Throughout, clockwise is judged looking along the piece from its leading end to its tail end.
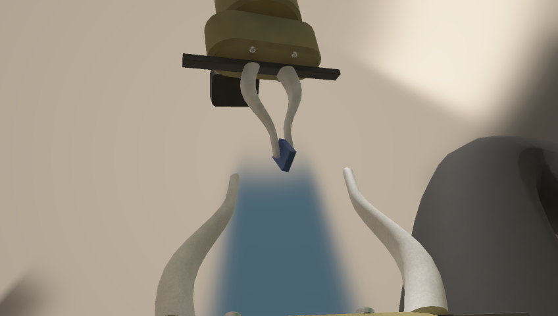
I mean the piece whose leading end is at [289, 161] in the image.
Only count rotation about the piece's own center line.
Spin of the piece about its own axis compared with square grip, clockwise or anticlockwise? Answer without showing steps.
clockwise
